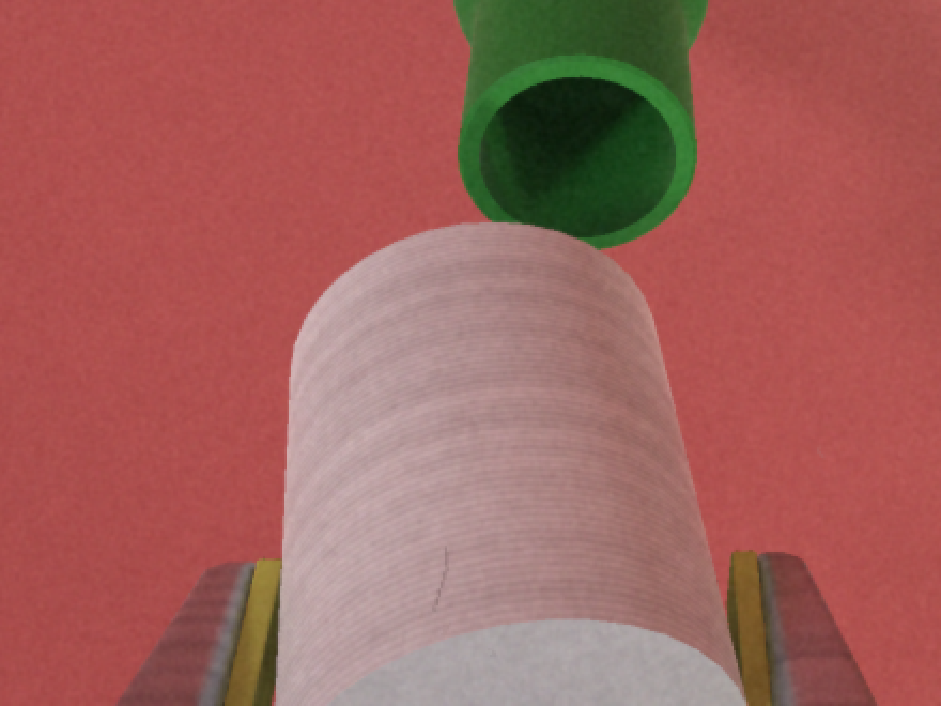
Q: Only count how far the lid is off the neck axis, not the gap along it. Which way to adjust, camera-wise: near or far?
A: Near.
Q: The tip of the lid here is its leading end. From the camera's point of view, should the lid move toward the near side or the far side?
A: Toward the near side.
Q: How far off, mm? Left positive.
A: 5.8 mm
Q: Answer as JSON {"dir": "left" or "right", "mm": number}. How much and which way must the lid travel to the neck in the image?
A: {"dir": "right", "mm": 5.8}
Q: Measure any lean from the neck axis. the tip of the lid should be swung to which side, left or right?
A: right
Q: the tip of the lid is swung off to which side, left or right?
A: left
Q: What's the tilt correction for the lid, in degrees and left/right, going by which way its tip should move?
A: 7.5° right
